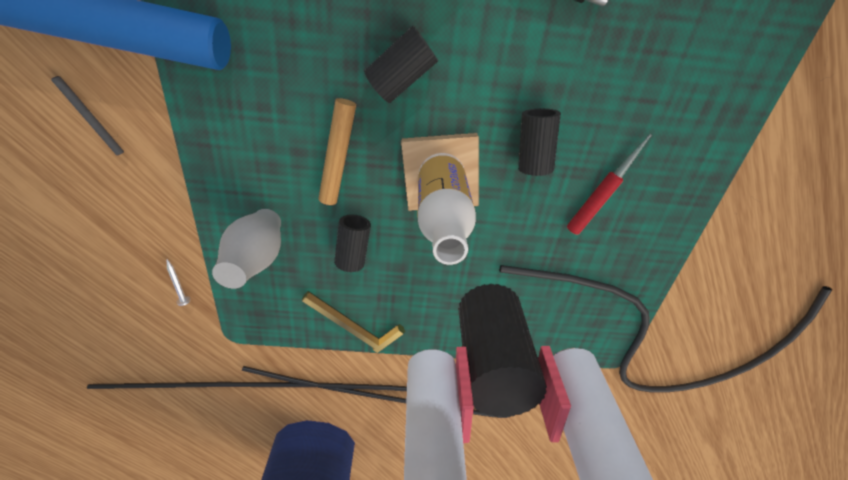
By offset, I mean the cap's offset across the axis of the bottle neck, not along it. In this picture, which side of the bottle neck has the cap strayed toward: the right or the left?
It has strayed toward the right.
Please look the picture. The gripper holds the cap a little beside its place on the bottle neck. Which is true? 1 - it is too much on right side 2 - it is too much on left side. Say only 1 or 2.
1
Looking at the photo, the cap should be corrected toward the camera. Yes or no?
No
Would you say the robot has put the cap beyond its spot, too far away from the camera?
No
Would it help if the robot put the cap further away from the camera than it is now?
Yes
